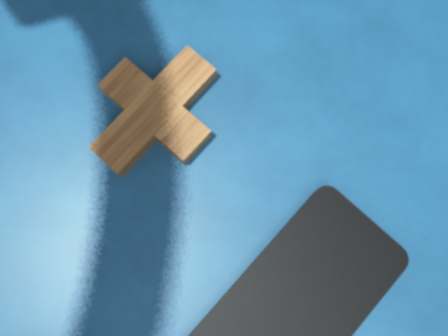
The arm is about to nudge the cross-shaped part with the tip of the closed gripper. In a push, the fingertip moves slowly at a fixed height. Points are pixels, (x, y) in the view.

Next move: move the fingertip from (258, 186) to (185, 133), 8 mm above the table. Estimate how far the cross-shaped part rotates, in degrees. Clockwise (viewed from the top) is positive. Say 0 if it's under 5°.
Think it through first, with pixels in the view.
In the view, it goes mostly left.
The center of mass is at (155, 110).
The push's line passes through the center of mass.
Pushing left, through the center of mass, slides it with almost no turn.
Answer: 0
